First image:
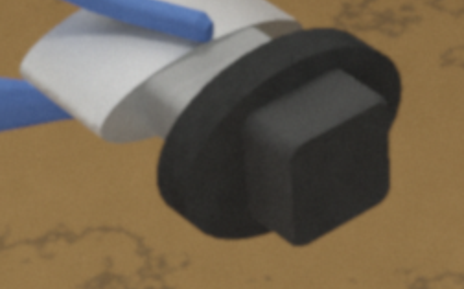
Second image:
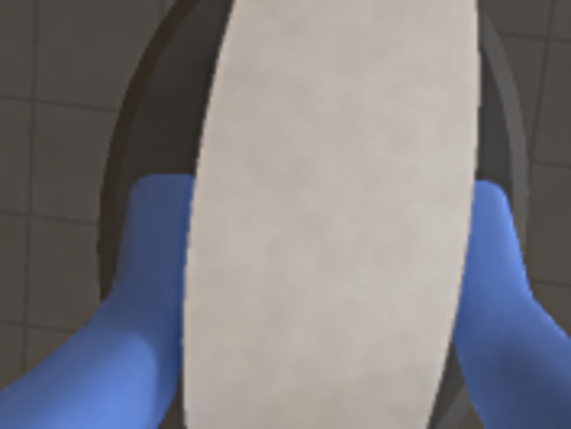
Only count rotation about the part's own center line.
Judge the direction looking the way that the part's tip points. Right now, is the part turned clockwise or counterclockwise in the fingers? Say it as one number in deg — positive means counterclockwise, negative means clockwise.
-6

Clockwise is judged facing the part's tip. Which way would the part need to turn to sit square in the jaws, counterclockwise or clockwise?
Clockwise

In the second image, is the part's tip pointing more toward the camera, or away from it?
Away

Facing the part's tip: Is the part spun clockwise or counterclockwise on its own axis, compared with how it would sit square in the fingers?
Counterclockwise

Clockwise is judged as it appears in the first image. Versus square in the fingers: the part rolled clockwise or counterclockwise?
Counterclockwise
